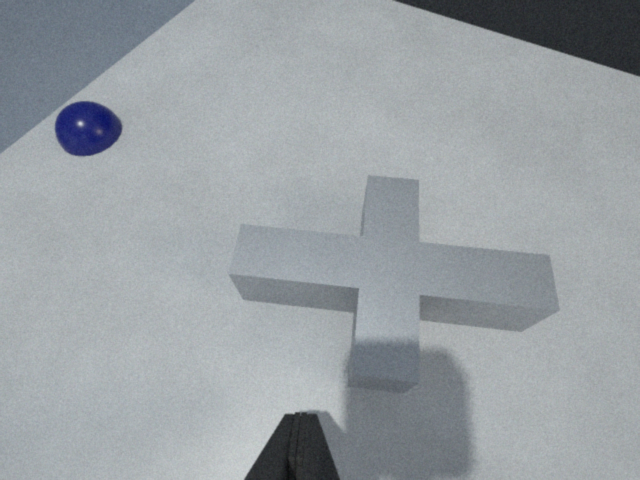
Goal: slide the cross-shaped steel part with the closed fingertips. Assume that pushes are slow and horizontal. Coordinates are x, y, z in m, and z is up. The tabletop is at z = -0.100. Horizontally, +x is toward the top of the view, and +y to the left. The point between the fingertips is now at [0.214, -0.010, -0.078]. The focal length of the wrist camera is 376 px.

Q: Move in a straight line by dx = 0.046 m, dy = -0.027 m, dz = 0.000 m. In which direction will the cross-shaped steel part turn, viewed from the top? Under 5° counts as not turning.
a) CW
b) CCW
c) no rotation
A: b

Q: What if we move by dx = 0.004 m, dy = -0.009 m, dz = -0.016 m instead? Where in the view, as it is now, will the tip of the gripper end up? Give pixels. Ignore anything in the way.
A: [324, 419]

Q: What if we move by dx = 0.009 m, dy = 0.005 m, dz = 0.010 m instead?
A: [287, 402]
